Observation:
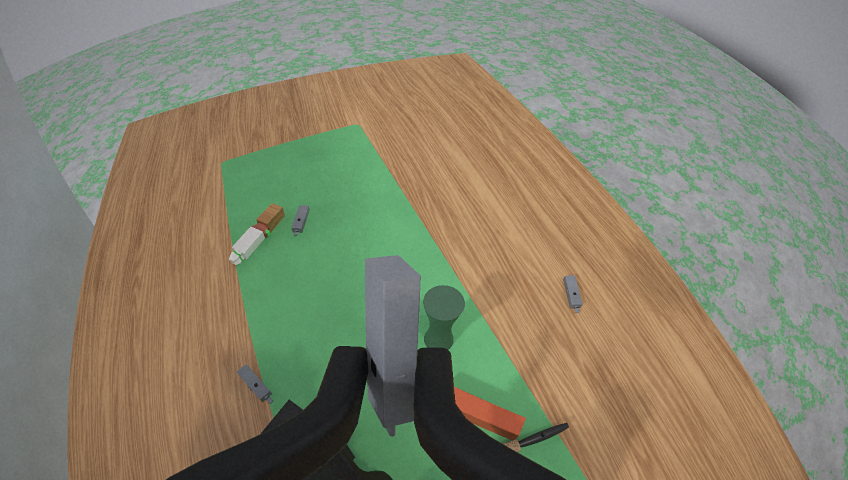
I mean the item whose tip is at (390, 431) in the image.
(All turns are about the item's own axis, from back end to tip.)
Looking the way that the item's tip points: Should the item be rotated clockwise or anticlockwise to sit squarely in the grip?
Clockwise
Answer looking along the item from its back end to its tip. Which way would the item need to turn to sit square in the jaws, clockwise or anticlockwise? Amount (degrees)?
Clockwise, 25°
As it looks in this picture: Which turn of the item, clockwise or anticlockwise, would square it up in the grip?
Clockwise
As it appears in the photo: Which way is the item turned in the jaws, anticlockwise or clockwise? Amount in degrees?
Anticlockwise, 25°
